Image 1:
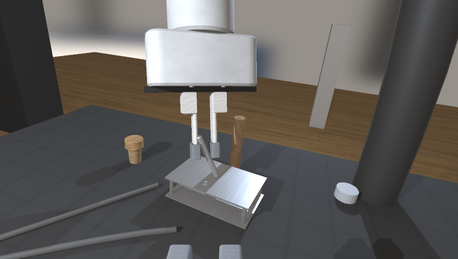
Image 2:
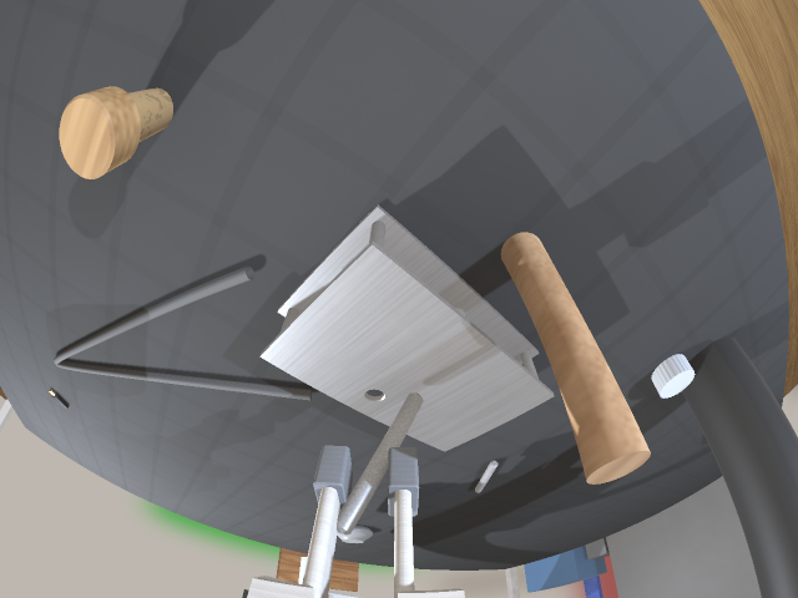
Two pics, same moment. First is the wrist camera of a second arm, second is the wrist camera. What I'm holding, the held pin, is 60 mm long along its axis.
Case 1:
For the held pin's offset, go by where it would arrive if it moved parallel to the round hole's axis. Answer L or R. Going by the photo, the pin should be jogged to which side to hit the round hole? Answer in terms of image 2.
L

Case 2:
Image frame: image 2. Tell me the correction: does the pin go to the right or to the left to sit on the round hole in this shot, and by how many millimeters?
To the left, 16.8 millimeters

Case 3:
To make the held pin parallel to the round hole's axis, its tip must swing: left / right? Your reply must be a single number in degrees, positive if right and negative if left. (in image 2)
-24

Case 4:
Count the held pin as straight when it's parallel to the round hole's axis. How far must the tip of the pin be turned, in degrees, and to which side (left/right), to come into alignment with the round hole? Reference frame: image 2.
24 degrees, left

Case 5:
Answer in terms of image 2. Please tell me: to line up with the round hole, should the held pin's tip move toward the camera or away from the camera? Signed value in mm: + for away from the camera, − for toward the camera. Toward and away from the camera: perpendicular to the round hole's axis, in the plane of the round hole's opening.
5.7

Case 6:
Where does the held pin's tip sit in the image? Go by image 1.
[217, 176]

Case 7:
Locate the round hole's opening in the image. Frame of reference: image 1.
[204, 183]

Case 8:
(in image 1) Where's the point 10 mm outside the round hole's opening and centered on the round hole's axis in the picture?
[205, 176]

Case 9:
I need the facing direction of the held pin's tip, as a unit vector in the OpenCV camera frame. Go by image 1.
[0.32, 0.82, 0.47]

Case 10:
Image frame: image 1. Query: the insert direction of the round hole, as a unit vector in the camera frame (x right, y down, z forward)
[-0.09, 0.91, 0.40]

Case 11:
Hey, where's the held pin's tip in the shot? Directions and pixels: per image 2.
[416, 396]

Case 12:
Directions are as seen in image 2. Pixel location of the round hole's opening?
[374, 395]

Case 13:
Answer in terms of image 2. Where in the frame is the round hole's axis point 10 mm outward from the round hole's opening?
[373, 415]

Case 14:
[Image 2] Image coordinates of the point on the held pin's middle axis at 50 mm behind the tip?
[355, 505]

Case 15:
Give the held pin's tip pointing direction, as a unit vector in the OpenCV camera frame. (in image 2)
[0.41, -0.54, 0.74]

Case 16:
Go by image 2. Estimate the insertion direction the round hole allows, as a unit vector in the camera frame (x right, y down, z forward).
[0.00, -0.62, 0.78]

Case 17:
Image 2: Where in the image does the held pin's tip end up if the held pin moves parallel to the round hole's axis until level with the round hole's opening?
[416, 387]

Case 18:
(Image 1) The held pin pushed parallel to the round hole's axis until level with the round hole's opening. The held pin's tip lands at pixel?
[216, 178]

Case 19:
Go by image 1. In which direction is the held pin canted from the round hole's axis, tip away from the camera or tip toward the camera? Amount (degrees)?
Away, 6°

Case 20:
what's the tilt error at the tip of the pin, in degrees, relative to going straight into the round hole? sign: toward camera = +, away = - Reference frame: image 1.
-6°
